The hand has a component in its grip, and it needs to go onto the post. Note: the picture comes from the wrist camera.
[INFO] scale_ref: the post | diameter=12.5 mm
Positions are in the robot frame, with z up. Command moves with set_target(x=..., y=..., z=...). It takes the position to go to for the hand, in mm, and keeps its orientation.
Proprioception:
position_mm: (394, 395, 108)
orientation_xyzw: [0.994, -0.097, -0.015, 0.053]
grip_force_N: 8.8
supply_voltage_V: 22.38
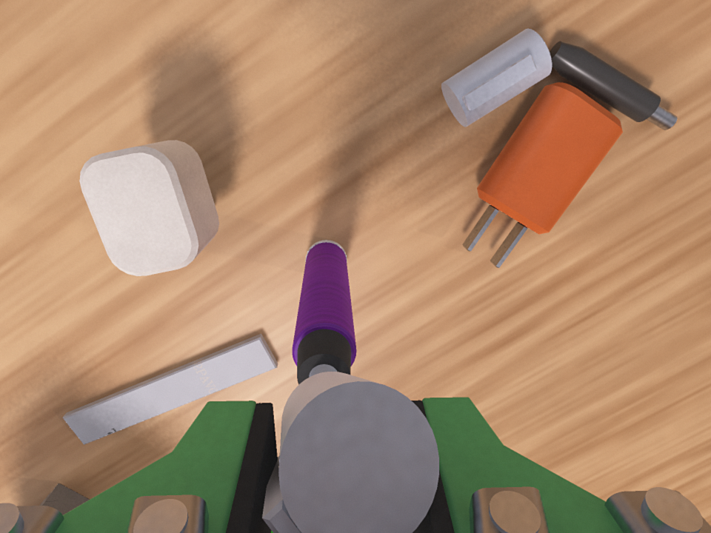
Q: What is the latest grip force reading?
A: 8.8 N
